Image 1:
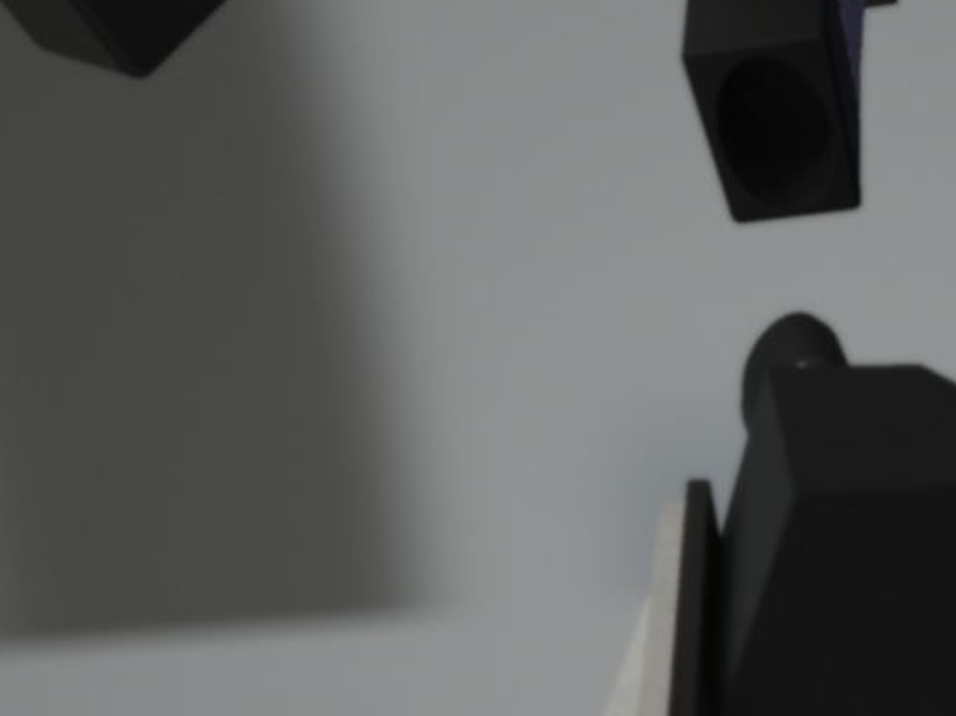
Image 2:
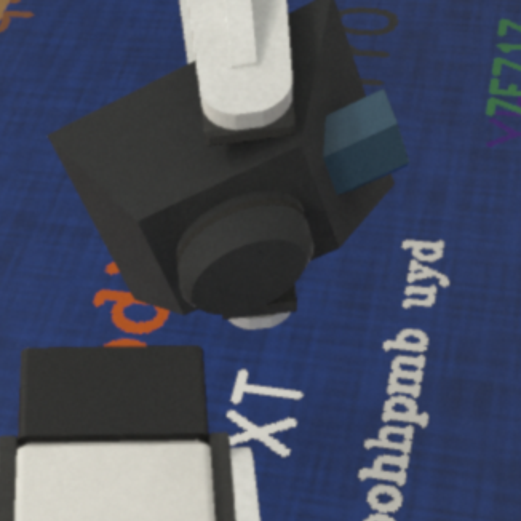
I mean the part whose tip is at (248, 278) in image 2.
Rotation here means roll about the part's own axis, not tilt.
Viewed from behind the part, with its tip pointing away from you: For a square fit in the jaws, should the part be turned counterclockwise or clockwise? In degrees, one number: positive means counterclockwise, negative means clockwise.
17
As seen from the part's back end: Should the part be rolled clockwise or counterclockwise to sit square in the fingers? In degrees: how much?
counterclockwise, 17°
